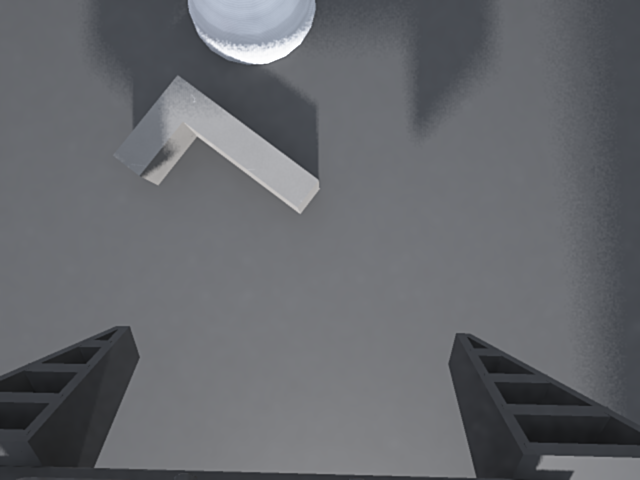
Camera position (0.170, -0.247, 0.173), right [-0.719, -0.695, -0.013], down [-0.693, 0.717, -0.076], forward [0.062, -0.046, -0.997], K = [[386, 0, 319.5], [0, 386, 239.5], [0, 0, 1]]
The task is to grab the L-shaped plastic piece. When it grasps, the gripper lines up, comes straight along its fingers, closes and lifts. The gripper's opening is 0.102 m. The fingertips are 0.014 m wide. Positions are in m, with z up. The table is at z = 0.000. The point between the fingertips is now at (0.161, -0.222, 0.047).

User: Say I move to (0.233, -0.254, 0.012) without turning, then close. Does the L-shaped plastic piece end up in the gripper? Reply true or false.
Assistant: true
